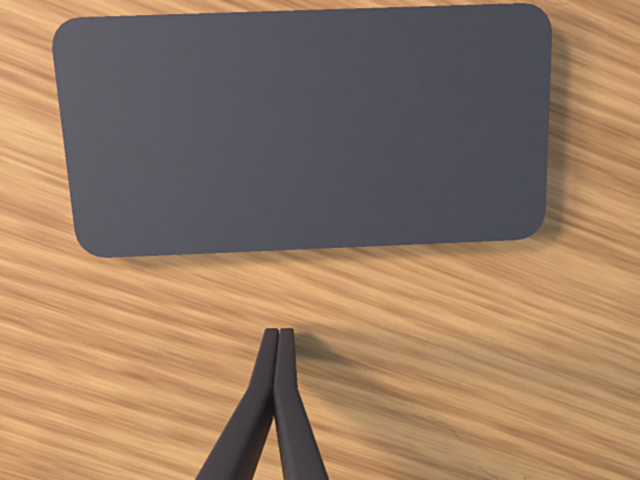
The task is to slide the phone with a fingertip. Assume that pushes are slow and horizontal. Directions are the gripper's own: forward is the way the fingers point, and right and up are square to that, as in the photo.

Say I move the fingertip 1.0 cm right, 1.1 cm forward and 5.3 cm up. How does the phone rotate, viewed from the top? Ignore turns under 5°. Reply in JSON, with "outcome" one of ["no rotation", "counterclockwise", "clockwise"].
{"outcome": "no rotation"}
